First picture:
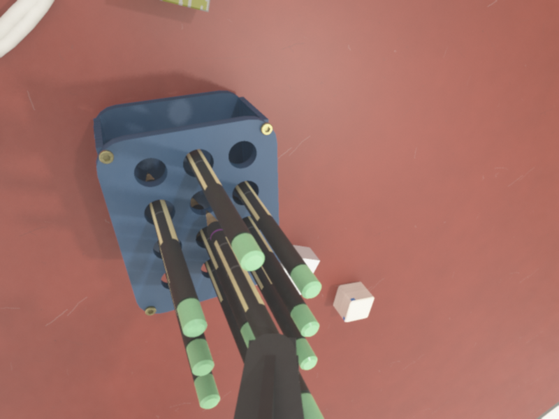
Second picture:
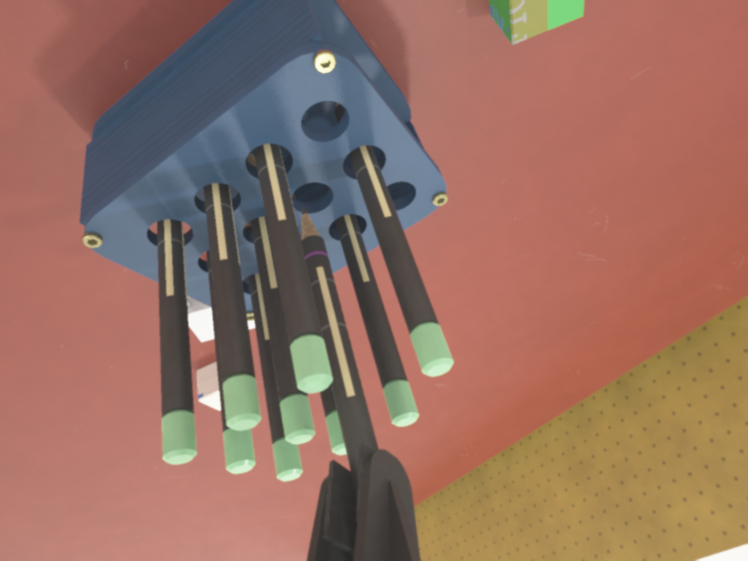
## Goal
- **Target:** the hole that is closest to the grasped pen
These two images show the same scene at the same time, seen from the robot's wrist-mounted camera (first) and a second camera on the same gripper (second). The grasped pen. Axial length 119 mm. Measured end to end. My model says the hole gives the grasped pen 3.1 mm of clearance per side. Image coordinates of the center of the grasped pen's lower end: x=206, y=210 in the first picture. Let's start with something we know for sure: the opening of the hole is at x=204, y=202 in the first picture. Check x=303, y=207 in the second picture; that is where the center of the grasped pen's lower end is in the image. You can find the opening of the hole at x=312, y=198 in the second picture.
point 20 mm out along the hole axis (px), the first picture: x=215, y=224
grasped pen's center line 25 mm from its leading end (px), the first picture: x=220, y=239
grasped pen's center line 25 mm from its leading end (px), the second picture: x=317, y=265
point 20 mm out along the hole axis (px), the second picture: x=324, y=243
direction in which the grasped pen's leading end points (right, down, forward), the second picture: [-0.25, -0.79, 0.56]
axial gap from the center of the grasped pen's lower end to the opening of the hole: 1 mm
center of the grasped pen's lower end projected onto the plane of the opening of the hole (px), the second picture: x=302, y=205
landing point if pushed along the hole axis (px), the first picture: x=206, y=209
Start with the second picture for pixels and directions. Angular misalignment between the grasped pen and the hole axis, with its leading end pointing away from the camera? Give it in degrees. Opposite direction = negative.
0
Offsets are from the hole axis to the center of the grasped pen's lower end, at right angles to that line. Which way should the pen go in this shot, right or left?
It should go right.
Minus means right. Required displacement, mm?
-4 mm
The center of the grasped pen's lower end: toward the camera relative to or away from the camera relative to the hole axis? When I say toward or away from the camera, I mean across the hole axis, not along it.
away
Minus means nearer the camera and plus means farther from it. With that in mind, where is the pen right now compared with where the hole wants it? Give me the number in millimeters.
+2 mm
